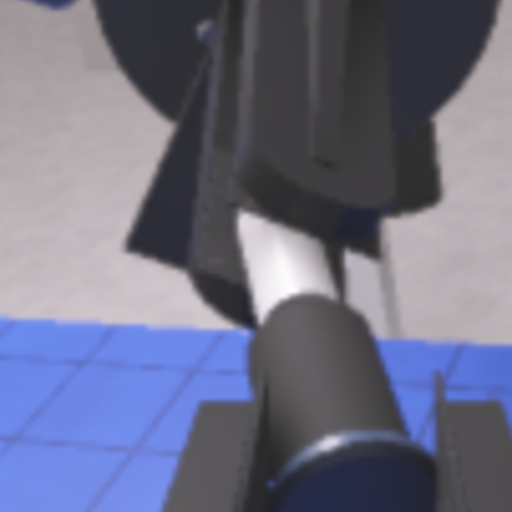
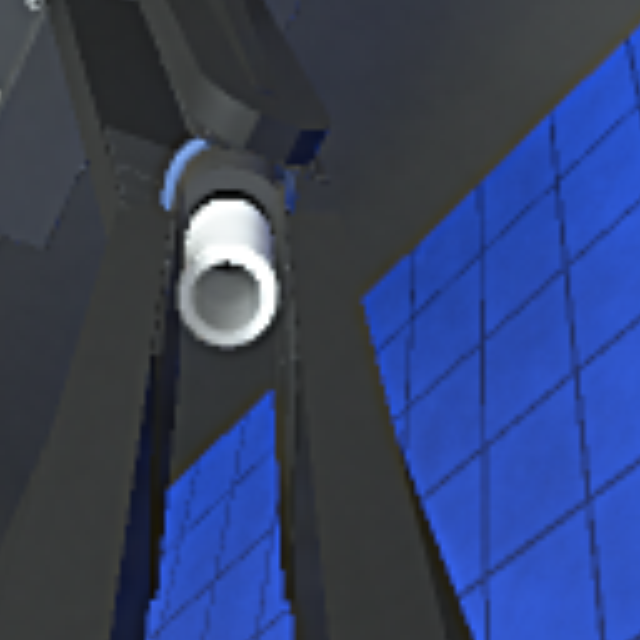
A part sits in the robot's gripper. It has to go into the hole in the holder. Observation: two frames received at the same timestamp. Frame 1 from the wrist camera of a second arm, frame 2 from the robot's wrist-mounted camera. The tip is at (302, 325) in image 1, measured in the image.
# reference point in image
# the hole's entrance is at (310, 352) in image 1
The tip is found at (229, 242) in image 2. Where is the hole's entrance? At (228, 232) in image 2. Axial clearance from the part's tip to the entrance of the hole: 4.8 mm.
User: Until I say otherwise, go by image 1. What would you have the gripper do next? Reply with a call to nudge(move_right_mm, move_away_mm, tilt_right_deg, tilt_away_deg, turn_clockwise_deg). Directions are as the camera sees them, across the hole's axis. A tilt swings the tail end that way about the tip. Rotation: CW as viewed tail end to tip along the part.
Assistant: nudge(0.0, -0.1, -1, 0, 0)
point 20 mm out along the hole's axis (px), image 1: (280, 247)
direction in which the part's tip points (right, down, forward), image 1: [0.23, 0.47, -0.85]
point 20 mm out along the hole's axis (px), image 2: (227, 276)
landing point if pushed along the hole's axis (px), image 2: (229, 232)
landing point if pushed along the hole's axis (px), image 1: (310, 353)
